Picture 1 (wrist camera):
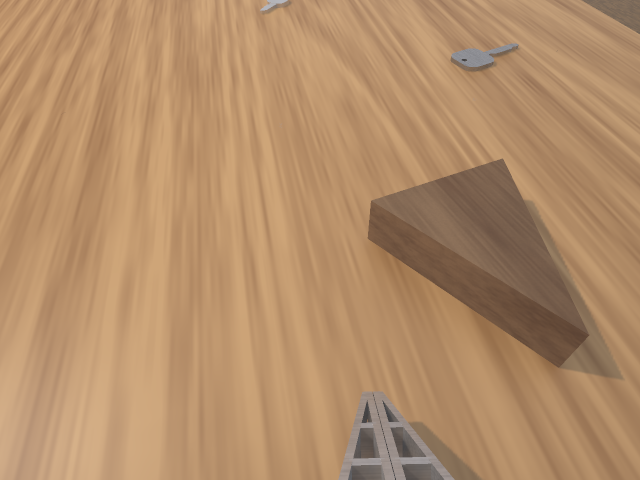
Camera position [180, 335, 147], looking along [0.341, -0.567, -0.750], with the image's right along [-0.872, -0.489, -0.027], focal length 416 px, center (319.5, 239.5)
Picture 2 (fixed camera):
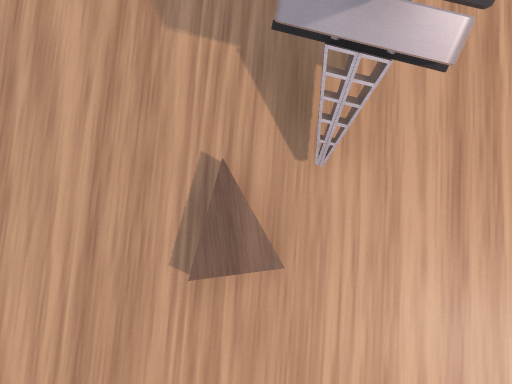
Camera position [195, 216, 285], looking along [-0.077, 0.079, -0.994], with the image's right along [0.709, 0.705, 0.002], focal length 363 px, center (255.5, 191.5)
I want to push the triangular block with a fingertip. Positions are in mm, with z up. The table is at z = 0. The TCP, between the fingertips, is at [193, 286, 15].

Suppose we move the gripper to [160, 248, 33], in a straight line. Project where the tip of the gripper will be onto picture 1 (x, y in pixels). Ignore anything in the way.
[525, 318]

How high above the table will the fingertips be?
33 mm

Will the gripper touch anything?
No.
